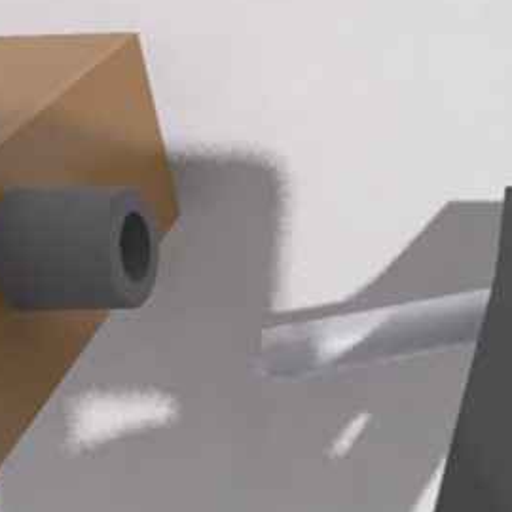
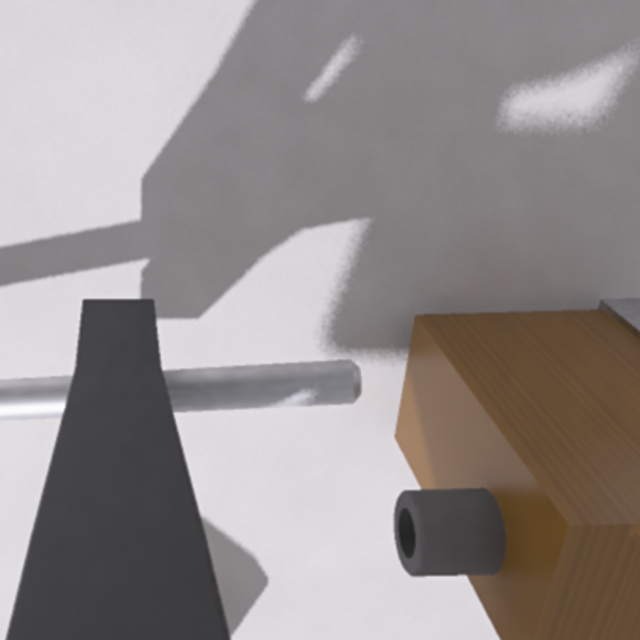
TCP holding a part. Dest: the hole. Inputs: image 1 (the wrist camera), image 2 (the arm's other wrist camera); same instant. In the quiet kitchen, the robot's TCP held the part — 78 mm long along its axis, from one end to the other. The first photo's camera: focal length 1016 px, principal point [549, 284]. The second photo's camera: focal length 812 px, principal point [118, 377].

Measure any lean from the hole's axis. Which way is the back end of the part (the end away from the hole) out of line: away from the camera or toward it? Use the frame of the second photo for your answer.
Away from the camera

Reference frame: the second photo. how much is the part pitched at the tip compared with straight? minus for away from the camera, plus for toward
+9°

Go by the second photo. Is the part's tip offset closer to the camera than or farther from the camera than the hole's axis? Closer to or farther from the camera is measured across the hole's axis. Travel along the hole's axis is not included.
closer
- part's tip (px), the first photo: [259, 357]
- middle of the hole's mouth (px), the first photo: [135, 247]
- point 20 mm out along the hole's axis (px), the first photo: [306, 242]
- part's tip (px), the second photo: [359, 381]
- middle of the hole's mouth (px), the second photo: [406, 533]
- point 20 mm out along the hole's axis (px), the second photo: [286, 535]
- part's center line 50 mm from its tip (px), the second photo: [65, 396]
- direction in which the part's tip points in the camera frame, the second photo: [0.98, -0.06, -0.17]
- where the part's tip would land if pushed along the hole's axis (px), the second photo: [406, 379]
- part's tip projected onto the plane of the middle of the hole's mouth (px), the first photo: [203, 358]

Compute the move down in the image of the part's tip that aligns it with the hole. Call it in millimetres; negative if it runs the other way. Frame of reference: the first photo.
-14

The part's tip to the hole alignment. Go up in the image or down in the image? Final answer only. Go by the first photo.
up

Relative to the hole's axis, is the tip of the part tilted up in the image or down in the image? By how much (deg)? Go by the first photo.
down, 9 degrees

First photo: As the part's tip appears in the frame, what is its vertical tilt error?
Tip tilted down
